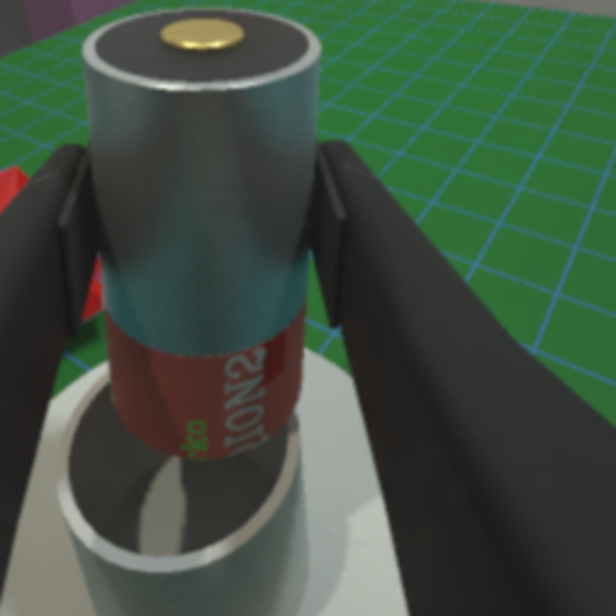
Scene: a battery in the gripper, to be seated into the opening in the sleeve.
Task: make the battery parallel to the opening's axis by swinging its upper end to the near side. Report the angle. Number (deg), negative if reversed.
1
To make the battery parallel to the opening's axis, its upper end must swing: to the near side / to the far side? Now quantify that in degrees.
1° to the near side
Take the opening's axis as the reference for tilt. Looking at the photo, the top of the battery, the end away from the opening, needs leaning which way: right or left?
left
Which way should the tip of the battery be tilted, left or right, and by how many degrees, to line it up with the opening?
Right, 6 degrees
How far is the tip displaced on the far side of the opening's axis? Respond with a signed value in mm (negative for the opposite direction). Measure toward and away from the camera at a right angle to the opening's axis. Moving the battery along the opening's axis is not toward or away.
9.0
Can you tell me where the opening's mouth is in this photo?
(179,435)
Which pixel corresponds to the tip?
(207,371)
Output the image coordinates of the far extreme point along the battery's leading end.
(193,305)
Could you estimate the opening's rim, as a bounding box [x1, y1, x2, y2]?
[68, 346, 288, 556]
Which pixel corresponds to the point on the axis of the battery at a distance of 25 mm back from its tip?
(205,252)
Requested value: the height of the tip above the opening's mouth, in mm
1.8
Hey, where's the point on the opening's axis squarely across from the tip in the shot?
(177,427)
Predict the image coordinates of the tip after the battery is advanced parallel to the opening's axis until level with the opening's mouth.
(208,379)
